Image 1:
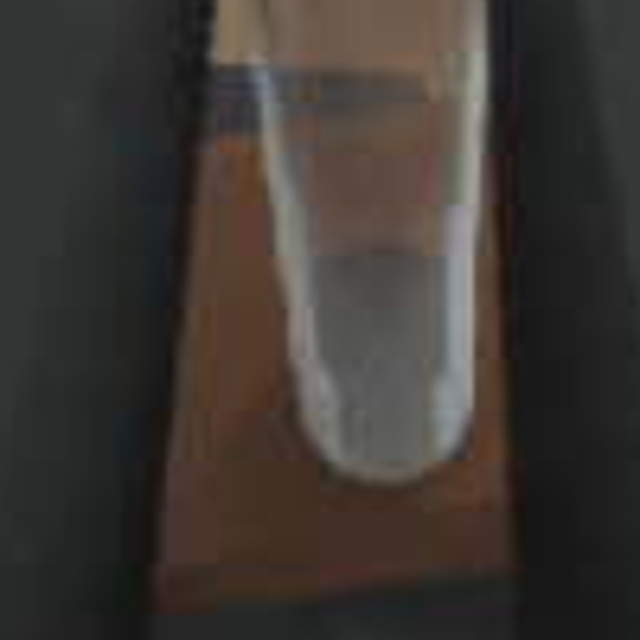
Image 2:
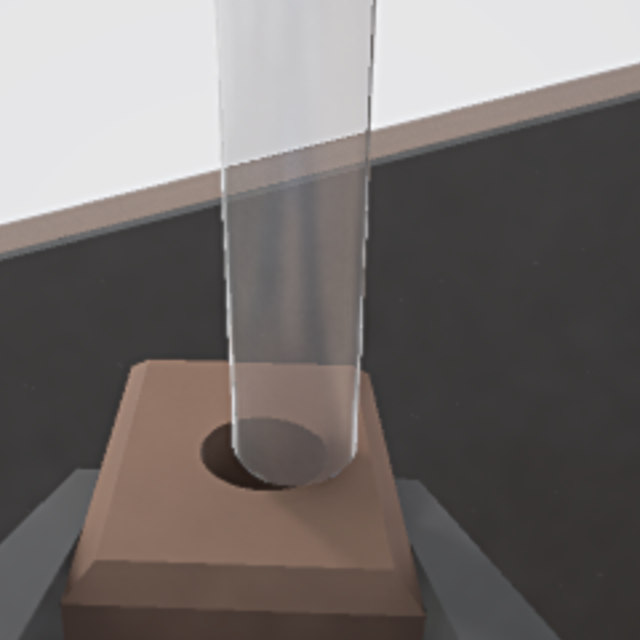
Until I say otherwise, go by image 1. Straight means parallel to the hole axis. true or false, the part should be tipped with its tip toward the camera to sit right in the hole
false
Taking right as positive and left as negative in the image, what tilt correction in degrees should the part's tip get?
-2.7°
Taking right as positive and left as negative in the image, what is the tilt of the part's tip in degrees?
2.7°
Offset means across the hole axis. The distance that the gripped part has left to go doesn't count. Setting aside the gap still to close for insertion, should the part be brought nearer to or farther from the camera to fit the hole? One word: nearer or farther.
farther
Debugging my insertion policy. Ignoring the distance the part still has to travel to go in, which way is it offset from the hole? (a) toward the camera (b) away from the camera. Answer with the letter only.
a
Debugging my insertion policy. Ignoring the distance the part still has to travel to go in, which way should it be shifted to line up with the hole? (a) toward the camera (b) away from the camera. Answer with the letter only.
b
